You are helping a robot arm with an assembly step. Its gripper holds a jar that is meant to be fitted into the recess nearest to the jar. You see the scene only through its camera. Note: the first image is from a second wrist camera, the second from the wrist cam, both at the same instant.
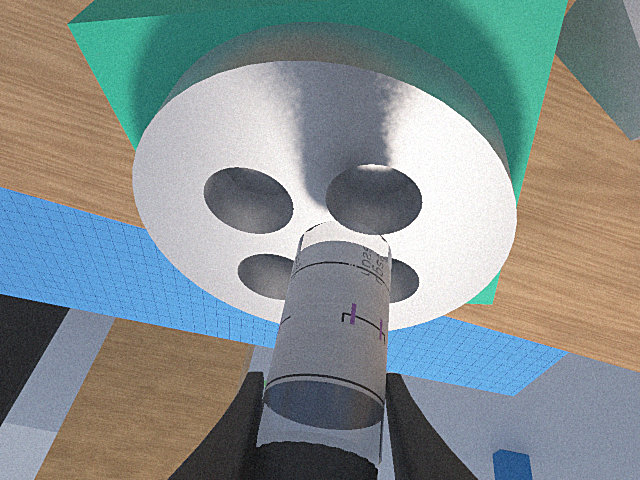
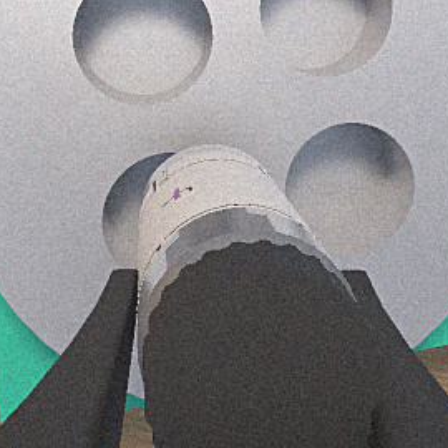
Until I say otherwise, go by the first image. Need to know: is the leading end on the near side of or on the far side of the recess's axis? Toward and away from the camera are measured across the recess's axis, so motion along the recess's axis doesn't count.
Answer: far side

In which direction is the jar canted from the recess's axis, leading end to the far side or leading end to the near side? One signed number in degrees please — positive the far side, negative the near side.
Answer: 0

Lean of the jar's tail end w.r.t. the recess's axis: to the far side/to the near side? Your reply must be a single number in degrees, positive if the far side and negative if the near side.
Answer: 0

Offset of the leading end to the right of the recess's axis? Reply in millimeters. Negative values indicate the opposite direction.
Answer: -8.3

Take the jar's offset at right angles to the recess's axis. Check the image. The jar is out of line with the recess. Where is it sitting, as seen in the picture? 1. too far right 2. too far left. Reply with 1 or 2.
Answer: 2
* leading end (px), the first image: (344, 249)
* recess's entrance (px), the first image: (373, 202)
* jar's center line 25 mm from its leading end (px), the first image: (336, 308)
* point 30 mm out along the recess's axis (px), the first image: (367, 266)
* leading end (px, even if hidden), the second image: (209, 211)
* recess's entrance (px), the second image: (171, 220)
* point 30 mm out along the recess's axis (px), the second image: (176, 258)
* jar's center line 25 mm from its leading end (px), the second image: (220, 245)
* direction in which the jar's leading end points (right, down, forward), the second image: [-0.12, -0.06, 0.99]
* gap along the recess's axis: 18.0 mm
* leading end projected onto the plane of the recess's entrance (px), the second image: (203, 193)
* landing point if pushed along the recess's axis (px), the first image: (349, 213)
